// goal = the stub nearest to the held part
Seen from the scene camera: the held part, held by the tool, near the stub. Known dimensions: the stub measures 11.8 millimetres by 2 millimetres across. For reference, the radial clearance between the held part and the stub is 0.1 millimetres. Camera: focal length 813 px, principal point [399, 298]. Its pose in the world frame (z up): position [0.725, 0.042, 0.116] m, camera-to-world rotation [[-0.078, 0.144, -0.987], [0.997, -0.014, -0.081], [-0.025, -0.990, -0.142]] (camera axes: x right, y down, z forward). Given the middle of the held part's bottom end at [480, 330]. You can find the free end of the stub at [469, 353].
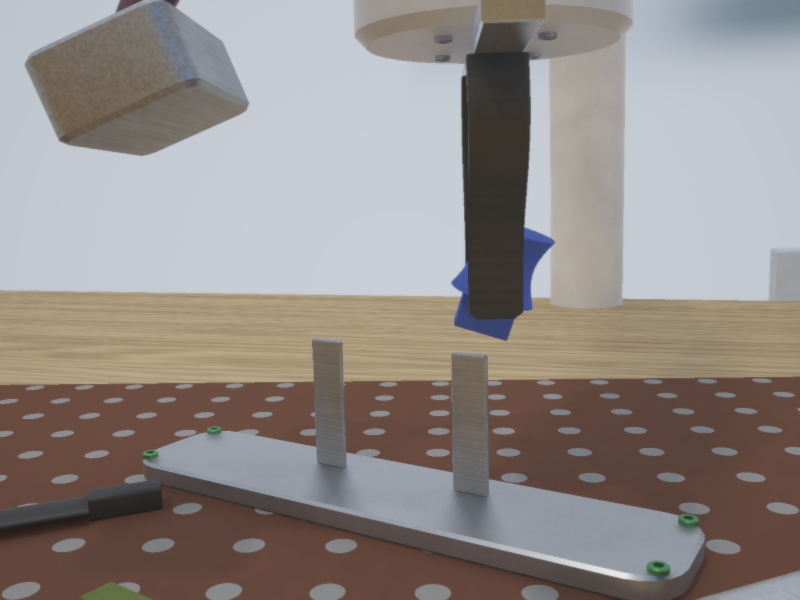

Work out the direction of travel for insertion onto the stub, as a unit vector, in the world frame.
[0.00, 0.00, -1.00]
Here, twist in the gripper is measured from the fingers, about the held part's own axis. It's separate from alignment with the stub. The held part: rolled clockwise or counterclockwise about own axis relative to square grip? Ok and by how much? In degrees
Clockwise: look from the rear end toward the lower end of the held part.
counterclockwise, 1 deg
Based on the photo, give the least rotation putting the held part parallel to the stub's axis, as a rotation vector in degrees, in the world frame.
[18, -5, 0]
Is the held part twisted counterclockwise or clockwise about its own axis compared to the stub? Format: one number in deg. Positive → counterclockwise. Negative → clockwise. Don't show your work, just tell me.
29
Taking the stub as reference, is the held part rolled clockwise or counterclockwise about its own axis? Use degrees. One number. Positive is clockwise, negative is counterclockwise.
-29
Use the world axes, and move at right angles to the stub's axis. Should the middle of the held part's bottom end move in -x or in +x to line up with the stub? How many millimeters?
+x, 6.7 mm
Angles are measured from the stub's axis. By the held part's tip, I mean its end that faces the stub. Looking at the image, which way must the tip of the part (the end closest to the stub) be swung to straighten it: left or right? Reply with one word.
right
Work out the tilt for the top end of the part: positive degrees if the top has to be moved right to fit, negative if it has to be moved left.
-18°
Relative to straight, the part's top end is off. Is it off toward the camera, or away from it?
toward
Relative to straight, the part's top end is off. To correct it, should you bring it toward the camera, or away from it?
away
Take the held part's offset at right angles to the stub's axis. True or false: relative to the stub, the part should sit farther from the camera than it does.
False
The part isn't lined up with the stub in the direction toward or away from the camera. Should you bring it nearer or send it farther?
Nearer
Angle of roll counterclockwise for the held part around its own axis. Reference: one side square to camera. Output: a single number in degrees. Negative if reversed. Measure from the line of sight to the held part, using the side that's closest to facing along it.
7
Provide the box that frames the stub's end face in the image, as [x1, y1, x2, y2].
[452, 351, 486, 355]
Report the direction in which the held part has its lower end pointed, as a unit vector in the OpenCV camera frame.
[-0.28, 0.93, 0.25]
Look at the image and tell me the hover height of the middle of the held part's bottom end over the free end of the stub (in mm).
5.5 mm
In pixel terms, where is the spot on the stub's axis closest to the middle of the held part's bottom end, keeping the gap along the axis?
[468, 334]
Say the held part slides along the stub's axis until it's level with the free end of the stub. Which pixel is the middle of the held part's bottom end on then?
[480, 348]
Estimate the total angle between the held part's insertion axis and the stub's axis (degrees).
19 deg
